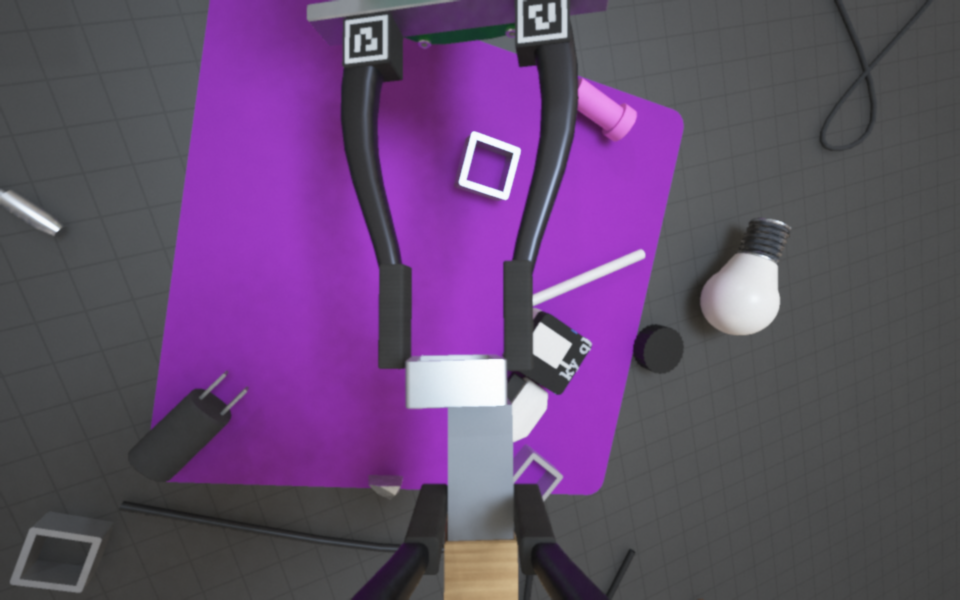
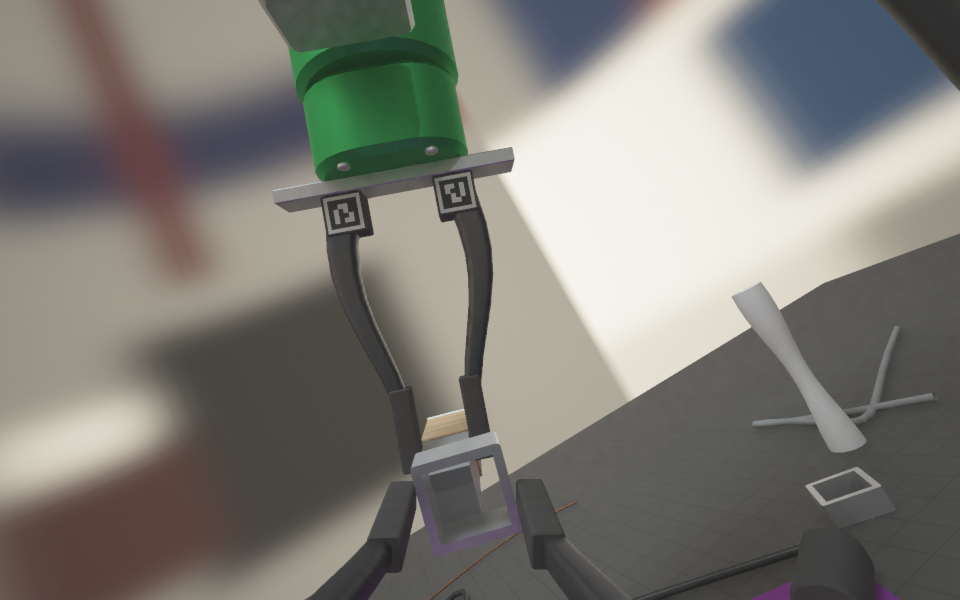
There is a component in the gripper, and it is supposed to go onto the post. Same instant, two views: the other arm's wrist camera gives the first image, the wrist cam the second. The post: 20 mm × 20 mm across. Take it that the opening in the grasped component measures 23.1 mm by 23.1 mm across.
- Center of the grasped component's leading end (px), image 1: x=455, y=399
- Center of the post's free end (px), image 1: x=478, y=400
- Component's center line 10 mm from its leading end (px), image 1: x=455, y=367
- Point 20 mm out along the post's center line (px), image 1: x=478, y=339
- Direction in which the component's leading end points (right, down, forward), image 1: [0.02, 1.00, -0.06]
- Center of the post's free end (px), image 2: x=448, y=500
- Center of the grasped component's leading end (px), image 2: x=466, y=482
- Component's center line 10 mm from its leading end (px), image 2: x=466, y=495
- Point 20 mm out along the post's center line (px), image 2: x=445, y=529
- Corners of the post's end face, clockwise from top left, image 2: x=413, y=479, x=469, y=465, x=483, y=520, x=427, y=535
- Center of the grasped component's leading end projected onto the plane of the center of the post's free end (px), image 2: x=466, y=481
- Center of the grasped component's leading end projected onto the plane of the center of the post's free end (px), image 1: x=455, y=402
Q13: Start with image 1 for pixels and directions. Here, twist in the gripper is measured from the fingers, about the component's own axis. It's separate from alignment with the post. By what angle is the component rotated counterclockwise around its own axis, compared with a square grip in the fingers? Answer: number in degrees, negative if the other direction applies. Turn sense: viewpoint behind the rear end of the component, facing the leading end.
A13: 15
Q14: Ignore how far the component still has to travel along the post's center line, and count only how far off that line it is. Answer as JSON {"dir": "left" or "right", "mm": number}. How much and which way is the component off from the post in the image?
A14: {"dir": "left", "mm": 7}
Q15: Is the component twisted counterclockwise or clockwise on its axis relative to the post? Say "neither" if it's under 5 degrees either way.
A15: neither
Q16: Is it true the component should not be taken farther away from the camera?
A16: No
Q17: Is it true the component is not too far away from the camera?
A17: Yes
